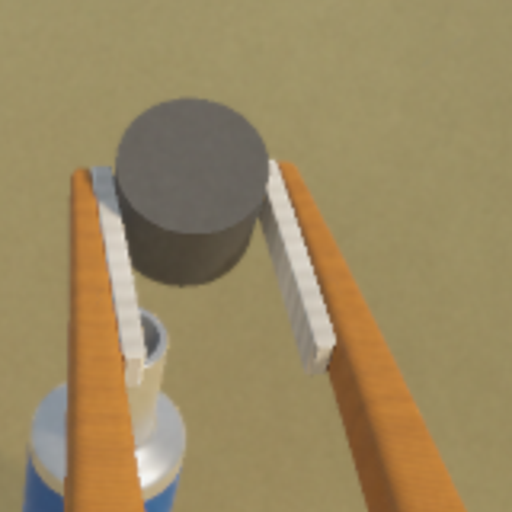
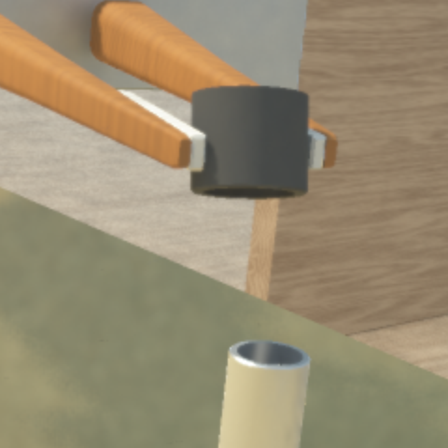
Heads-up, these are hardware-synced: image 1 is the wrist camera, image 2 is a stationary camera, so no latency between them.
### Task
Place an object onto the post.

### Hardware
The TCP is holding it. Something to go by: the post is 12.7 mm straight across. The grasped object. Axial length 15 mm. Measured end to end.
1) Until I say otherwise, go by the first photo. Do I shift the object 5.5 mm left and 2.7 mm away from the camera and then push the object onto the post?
Not yet. Swing the object's back end 21° away from the camera, pivoting on its leading end. Then make that move, and push it straight on.
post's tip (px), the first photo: (122, 336)
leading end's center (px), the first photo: (181, 222)
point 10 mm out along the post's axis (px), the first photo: (129, 285)
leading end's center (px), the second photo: (249, 193)
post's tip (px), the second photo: (270, 353)
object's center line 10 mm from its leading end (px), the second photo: (249, 126)
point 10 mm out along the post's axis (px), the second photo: (277, 292)
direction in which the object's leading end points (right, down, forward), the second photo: [-0.01, 1.00, 0.02]
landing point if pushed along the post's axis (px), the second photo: (232, 346)
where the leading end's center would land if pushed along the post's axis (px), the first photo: (159, 355)
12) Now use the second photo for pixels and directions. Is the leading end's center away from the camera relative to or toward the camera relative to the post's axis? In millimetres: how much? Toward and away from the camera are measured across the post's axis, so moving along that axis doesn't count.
away, 1.2 mm
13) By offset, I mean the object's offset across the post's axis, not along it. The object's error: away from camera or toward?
Away from the camera.
